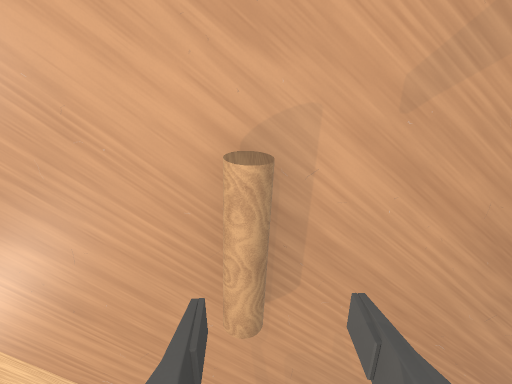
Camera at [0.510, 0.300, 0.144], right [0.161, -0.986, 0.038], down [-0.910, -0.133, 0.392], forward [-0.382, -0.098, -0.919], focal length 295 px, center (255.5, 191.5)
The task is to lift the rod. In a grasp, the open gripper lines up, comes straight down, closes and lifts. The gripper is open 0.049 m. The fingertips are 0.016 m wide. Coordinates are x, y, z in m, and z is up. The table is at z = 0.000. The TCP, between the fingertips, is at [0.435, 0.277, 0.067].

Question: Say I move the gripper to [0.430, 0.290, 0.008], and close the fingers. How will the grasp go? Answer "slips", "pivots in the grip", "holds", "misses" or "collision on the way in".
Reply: holds

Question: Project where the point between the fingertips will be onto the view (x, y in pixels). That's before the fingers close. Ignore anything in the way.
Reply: [240, 230]

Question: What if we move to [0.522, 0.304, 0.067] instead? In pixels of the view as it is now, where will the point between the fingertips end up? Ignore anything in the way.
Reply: [235, 5]

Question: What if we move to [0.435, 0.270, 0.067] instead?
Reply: [299, 314]
